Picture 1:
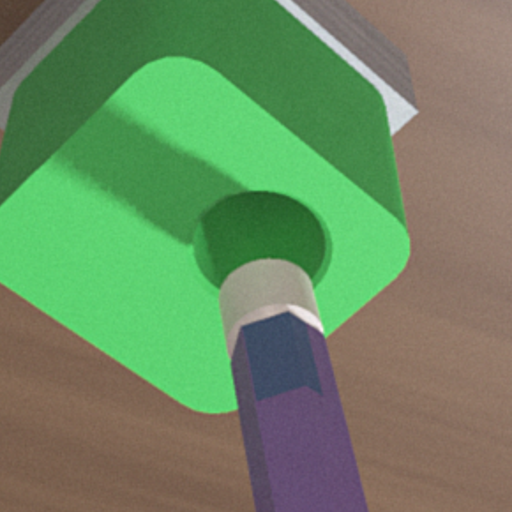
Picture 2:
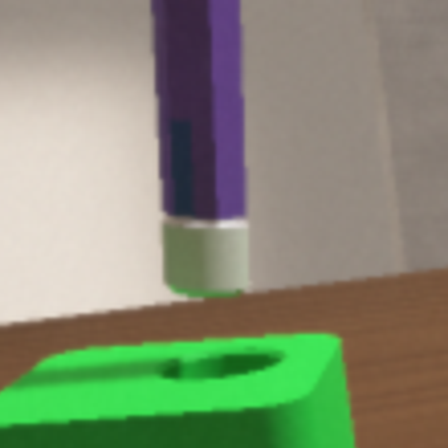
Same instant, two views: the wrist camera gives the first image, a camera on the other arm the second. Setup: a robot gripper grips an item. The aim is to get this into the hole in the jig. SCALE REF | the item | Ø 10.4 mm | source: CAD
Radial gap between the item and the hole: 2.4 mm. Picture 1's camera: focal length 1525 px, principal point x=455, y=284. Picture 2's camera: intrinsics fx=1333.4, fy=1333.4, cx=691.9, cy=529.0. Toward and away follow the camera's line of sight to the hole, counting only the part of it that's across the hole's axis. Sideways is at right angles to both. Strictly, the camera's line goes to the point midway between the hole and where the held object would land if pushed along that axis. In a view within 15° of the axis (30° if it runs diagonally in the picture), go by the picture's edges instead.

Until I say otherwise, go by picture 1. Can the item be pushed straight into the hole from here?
Not yet. Swing the item's rear end 6 deg left and 4 deg towards the camera, pivoting on its leading end. Then push it straight in.
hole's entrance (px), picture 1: x=259, y=250
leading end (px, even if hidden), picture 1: x=264, y=290
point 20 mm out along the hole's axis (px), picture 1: x=262, y=356
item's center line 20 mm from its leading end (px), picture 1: x=291, y=415
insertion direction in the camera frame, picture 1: [-0.12, -0.57, 0.81]
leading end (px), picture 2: x=207, y=291
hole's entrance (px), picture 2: x=220, y=363
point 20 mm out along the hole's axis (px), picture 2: x=192, y=207
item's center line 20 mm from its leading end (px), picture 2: x=201, y=130
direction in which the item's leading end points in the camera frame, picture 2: [-0.08, 0.94, 0.33]
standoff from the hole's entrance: 9.2 mm
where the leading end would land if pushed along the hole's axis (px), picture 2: x=219, y=361
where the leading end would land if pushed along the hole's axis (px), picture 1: x=263, y=244
